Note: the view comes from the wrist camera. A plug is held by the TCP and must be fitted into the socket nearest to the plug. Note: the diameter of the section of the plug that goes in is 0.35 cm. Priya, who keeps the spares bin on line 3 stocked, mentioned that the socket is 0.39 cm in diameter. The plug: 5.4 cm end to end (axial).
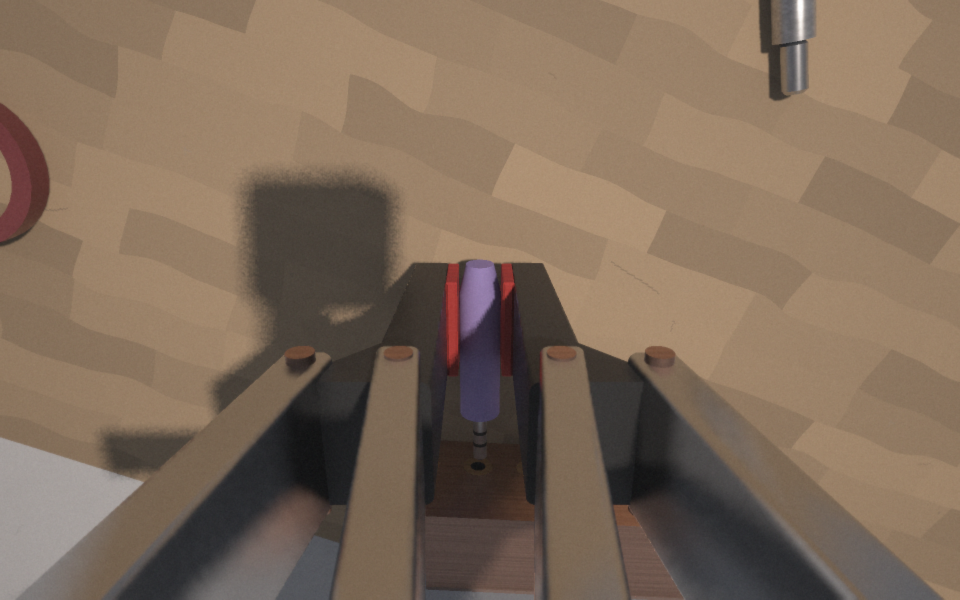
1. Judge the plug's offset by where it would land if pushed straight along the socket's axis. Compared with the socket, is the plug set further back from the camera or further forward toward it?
Further back
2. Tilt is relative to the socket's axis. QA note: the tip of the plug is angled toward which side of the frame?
Right
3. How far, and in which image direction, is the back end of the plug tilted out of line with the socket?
3° to the left
